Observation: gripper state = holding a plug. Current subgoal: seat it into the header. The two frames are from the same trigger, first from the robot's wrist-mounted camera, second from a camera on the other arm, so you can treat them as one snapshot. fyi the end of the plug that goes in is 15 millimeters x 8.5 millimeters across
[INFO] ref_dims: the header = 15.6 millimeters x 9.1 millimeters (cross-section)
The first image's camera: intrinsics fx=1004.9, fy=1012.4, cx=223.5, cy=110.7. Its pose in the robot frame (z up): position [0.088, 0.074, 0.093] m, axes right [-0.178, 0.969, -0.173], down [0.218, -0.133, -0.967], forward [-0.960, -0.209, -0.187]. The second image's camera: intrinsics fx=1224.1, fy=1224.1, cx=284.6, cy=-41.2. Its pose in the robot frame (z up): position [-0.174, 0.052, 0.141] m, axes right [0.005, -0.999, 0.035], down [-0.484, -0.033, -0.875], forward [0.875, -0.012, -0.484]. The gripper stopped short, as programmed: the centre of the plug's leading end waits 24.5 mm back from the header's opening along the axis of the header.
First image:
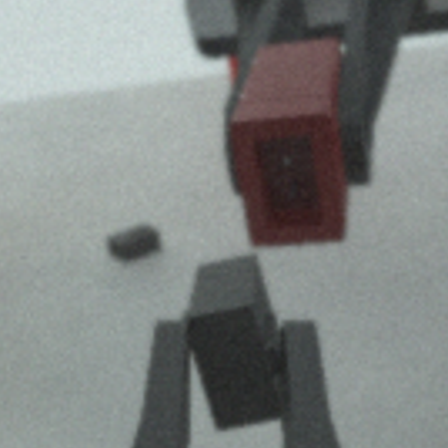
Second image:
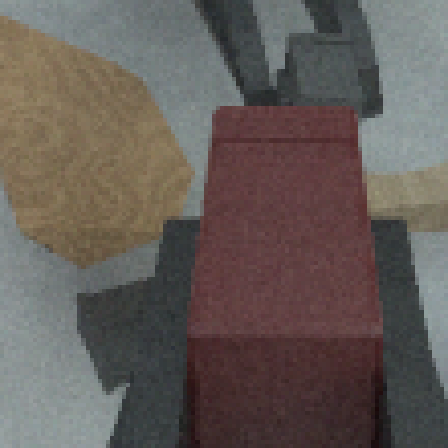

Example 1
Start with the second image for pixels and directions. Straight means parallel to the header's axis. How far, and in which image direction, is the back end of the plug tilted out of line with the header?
5° to the left
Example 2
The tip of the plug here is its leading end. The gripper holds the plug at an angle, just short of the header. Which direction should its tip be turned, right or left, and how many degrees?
Left, 5 degrees
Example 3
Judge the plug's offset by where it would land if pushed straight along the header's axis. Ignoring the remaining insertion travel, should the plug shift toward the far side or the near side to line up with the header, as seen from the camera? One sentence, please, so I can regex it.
It should shift toward the near side.
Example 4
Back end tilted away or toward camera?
toward
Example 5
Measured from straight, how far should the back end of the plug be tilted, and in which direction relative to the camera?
4°, away from the camera
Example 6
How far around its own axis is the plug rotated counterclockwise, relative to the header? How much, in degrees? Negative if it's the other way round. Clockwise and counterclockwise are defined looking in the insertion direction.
6
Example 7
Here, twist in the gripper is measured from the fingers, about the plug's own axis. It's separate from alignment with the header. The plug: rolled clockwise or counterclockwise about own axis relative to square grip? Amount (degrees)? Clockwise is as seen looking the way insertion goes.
Counterclockwise, 15°
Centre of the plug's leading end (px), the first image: (240, 305)
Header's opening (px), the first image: (288, 182)
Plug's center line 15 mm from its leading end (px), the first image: (234, 362)
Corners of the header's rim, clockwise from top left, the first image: (252, 140), (310, 135), (323, 224), (267, 228)
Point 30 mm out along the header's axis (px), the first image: (268, 280)
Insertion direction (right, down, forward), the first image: [0.15, -0.36, 0.92]
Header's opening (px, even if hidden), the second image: (285, 195)
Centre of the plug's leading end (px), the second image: (326, 143)
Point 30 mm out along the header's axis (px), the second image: (285, 80)
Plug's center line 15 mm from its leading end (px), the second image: (314, 88)
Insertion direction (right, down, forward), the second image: [0.00, 0.34, -0.94]
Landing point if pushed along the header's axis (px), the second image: (333, 246)
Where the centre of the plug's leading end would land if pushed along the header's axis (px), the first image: (260, 223)
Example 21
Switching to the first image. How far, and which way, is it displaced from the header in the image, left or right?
2.9 mm left
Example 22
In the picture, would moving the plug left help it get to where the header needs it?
No
